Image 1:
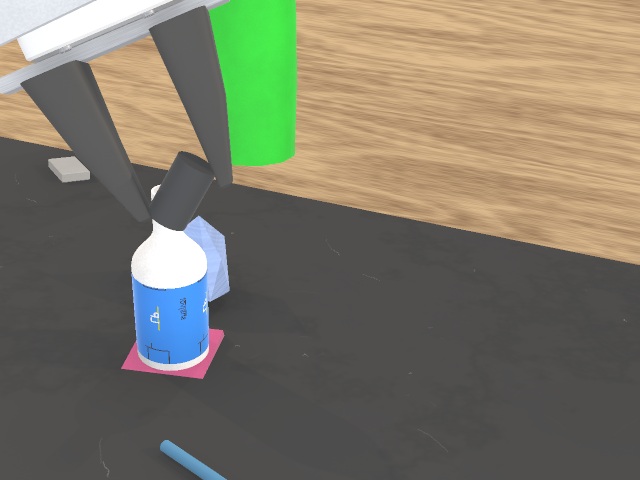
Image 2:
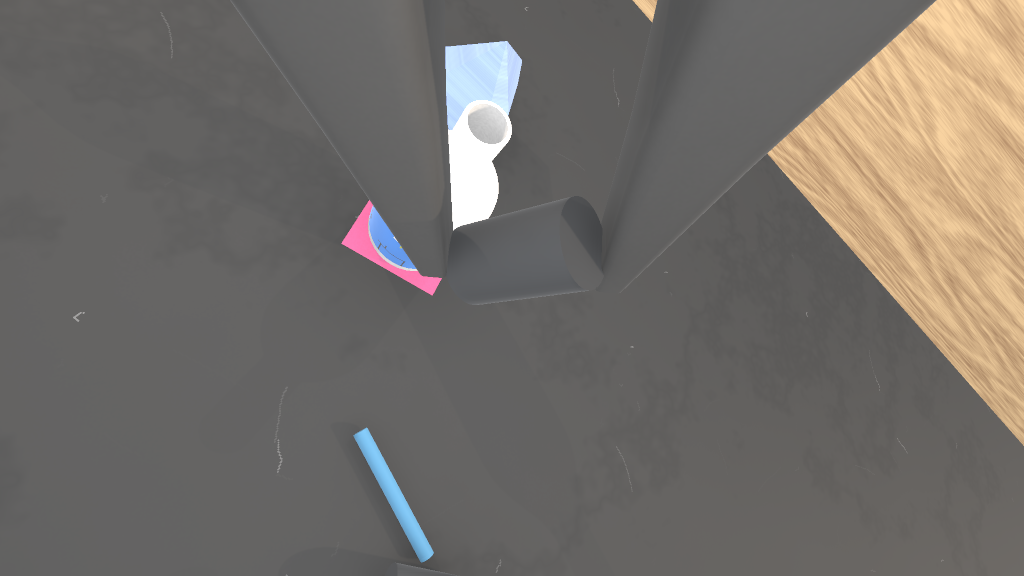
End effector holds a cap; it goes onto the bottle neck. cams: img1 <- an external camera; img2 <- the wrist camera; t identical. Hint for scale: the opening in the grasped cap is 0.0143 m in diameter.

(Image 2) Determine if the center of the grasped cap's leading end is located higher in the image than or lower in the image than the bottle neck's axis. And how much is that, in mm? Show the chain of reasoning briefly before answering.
Leading end at [471, 265], bottle neck at [487, 123]
Gap along the axis ≈ 6.2 mm
Pushed straight on, it lands at [462, 271]
Its miss has a component of 151.1 px down in the image
Scale that way ≈ 4.02 px/mm
Offset = 151.1 / 4.02 = 37.6 mm
Answer: Lower, 37.6 mm

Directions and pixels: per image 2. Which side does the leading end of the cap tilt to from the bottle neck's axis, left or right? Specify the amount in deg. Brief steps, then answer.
Leading end at [471, 265]
20 mm back along its center line: [550, 249]
If it were straight, that would be at [507, 239]
The difference has a component of 49.3 px right
At about 5.01 px/mm, that's 49.3 / 5.01 = 9.8 mm
Its tail end leans asin(9.8 / 20) = 29° that way, so its leading end points left
Answer: Left, 29°

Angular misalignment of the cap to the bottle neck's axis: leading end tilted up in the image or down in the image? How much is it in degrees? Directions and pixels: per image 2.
0°

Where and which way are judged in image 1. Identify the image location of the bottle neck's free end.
[165, 190]

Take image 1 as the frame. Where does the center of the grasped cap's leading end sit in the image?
[166, 219]

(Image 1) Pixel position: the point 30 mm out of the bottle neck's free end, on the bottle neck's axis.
[162, 127]

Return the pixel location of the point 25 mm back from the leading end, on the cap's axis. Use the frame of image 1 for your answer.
[194, 167]

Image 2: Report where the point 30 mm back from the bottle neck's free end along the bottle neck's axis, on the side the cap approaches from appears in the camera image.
[543, 46]

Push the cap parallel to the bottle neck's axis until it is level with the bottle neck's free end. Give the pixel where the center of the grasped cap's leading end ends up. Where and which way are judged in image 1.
[166, 232]

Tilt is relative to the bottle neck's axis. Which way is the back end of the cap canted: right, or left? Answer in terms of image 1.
It's canted right.

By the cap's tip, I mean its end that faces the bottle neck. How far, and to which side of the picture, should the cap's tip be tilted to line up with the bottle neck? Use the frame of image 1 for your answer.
29° to the right
